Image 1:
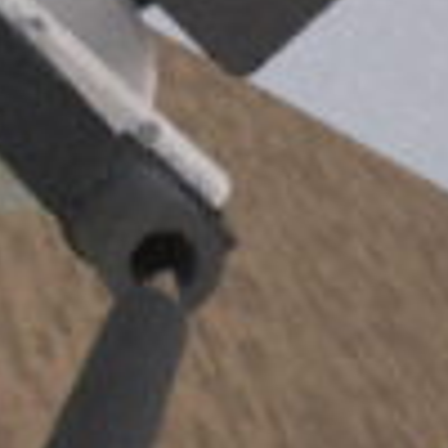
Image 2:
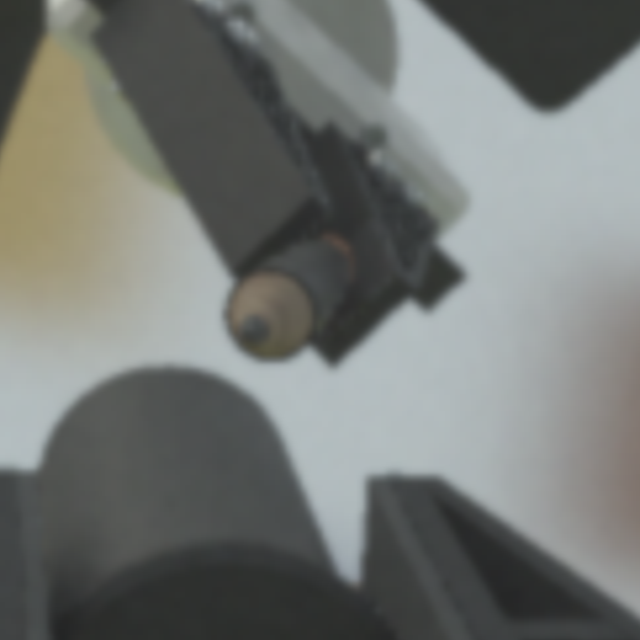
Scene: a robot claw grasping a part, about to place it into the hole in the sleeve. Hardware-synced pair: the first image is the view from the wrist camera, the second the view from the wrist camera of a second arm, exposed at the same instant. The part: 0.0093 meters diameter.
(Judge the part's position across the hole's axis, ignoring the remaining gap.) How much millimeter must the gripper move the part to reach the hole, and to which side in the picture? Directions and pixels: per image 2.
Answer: 9.8 mm to the left

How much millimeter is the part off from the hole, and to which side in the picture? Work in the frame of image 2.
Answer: 9.8 mm to the right

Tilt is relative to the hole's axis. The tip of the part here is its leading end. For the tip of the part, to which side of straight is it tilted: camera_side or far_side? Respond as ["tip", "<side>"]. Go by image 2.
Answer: ["tip", "camera_side"]

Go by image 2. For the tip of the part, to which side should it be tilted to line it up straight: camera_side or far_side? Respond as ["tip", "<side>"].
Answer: ["tip", "far_side"]

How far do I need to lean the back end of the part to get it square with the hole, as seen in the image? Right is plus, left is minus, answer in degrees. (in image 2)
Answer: -10°
